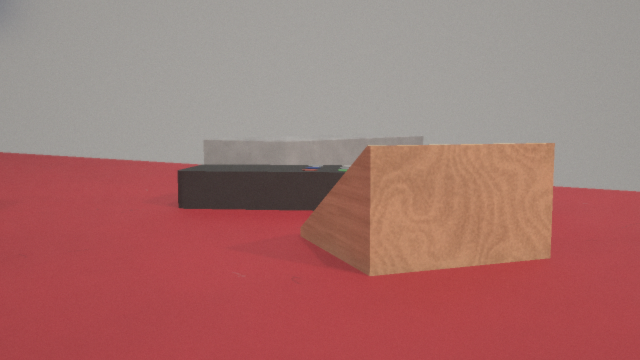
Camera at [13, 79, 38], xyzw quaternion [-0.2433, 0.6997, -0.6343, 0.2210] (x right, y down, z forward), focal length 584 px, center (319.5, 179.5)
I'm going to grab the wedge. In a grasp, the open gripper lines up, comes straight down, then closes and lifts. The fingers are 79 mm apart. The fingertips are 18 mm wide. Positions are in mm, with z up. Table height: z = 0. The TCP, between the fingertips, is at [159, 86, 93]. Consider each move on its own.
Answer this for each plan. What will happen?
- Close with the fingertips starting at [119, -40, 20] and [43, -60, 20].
It slips out as the fingers close.
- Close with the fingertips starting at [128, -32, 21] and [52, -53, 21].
It slips out as the fingers close.
